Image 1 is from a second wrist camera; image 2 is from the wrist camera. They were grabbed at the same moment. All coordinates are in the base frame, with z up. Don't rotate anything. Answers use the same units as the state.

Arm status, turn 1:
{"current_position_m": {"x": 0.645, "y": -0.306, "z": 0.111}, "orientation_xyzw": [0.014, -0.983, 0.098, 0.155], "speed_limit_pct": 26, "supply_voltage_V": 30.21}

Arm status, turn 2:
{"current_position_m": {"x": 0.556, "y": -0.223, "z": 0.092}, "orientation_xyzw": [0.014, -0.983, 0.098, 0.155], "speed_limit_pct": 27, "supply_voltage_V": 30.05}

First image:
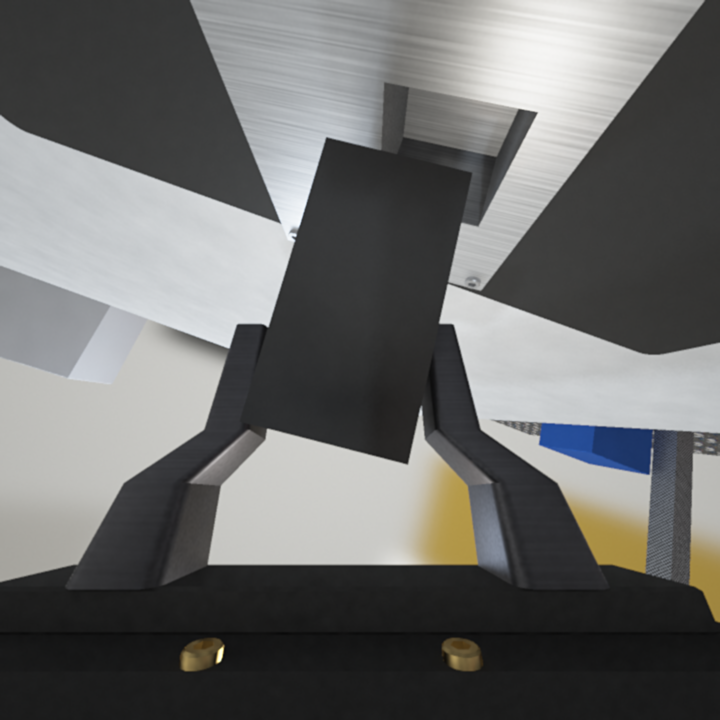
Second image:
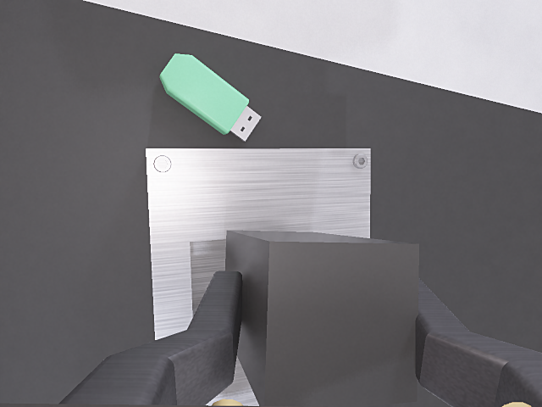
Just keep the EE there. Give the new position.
{"x": 0.556, "y": -0.223, "z": 0.092}
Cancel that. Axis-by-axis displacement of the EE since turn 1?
{"x": -0.089, "y": 0.083, "z": -0.019}
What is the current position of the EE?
{"x": 0.556, "y": -0.223, "z": 0.092}
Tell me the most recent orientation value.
[0.014, -0.983, 0.098, 0.155]
